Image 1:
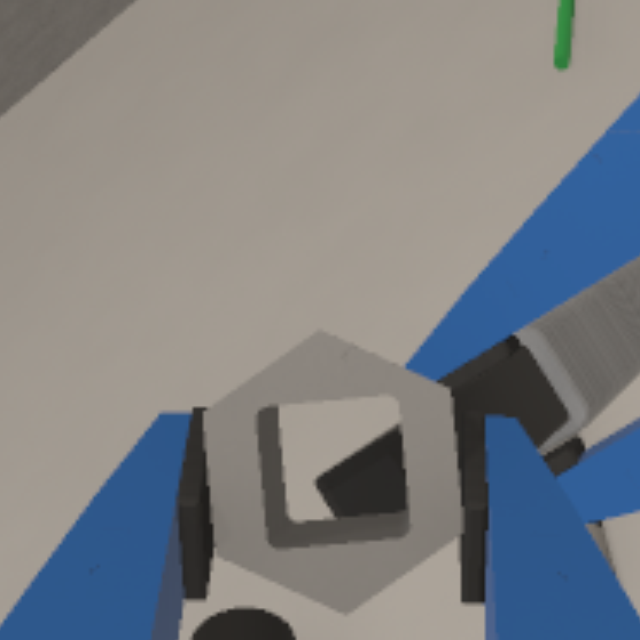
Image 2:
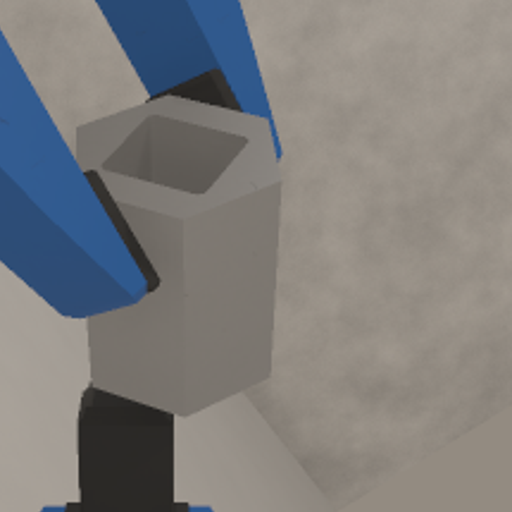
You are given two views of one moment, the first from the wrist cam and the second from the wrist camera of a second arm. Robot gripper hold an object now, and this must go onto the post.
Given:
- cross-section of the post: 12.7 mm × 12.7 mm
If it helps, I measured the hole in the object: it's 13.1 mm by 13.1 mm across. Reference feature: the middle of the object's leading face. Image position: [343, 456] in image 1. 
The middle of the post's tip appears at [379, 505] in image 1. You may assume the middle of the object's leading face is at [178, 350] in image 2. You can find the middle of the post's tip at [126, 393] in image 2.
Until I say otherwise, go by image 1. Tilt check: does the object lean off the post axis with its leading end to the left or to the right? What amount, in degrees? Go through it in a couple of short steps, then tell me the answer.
Leading end at [343, 456]
20 mm back along its center line: [336, 466]
If it were straight, that would be at [274, 501]
The difference has a component of 58.0 px to the right
At about 9.75 px/mm, that's 58.0 / 9.75 = 5.9 mm
Its back end leans asin(5.9 / 20) = 17° that way, so its leading end points to the left
So: Left, 17°

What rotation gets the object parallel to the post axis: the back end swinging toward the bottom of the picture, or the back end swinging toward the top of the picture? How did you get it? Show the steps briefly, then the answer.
Leading end at [343, 456]
20 mm back along its center line: [336, 466]
If it were straight, that would be at [274, 501]
The difference has a component of 36.9 px toward the top of the picture
At about 10.03 px/mm, that's 36.9 / 10.03 = 3.7 mm
Its back end leans asin(3.7 / 20) = 11° that way, so its leading end points toward the bottom of the picture
So: Down

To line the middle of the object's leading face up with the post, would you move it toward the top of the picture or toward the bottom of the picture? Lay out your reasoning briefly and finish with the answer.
Leading end at [343, 456], post at [379, 505]
Gap along the axis ≈ 7.2 mm
Pushed straight on, it lands at [365, 441]
Its miss has a component of 62.7 px toward the top of the picture
Scale that way ≈ 8.72 px/mm
Offset = 62.7 / 8.72 = 7.2 mm
So: Down

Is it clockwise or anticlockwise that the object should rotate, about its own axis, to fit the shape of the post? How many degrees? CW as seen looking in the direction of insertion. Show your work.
Across its leading end, its midline runs from [238, 466] to [449, 446]
Matched to the post, that would run from [253, 512] to [433, 400]
So it's rolled about 27° clockwise
So: Anticlockwise, 27°

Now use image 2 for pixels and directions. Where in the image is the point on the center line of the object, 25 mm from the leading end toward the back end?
[176, 185]

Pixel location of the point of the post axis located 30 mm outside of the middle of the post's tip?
[122, 170]

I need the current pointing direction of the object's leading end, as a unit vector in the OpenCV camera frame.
[0.01, 0.71, 0.70]

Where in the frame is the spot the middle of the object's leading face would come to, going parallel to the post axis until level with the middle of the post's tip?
[177, 401]

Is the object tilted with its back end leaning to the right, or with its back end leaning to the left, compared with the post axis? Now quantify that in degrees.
Left, 1°
